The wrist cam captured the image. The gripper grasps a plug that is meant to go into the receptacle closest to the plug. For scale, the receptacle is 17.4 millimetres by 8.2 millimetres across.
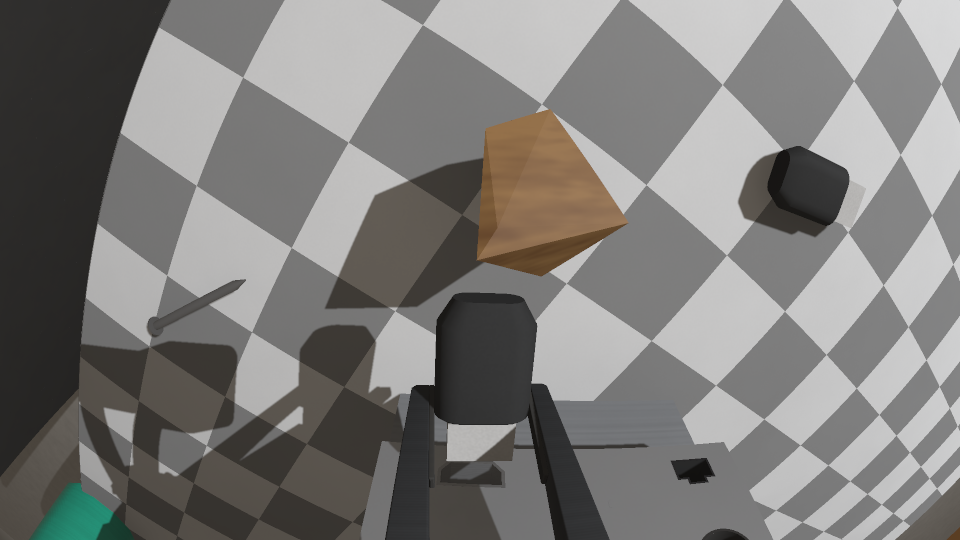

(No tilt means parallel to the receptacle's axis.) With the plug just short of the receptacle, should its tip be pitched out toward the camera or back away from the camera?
Back away from the camera
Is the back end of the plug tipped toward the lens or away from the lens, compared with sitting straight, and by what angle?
Away from the lens, 12°
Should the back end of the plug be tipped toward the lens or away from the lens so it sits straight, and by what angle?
Toward the lens, 12°
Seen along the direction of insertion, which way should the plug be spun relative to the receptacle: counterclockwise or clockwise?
It should be spun clockwise.
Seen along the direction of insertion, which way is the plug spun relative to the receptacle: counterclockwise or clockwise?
It's spun counterclockwise.
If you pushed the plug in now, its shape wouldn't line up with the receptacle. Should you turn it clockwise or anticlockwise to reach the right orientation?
Turn it clockwise.
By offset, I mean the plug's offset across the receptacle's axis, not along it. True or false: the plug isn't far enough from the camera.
True
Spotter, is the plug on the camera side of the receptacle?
Yes
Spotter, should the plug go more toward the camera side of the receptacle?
No
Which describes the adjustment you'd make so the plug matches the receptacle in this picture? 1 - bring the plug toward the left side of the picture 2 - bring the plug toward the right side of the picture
1
